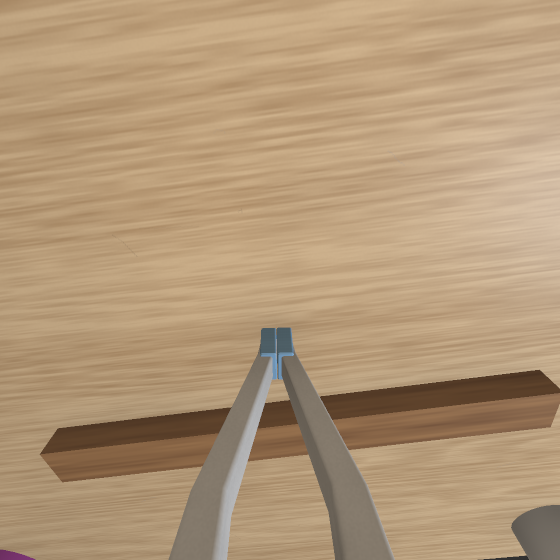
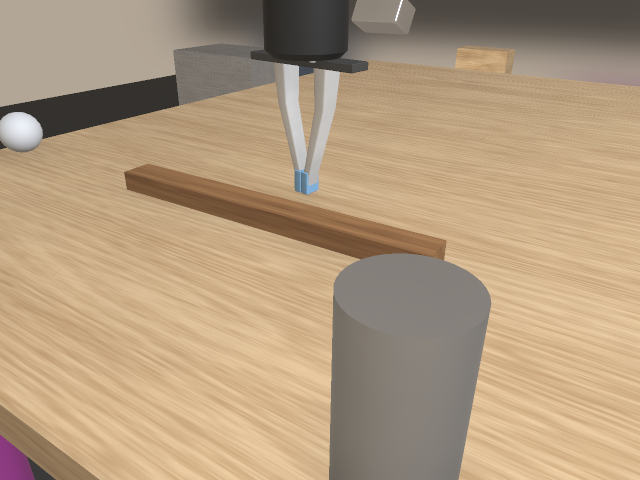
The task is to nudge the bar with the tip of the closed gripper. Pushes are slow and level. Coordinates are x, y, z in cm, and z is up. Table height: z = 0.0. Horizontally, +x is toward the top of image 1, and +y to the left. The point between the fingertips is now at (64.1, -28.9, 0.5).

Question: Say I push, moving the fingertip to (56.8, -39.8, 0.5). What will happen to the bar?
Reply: It slides, and turns clockwise by about 15° (seen from above).

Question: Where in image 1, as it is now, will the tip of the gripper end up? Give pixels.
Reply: (460, 435)

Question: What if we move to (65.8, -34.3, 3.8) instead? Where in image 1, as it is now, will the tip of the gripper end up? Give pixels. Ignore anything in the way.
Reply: (426, 358)

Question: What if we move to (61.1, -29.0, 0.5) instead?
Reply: (280, 385)

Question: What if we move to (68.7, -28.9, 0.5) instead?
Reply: (276, 252)
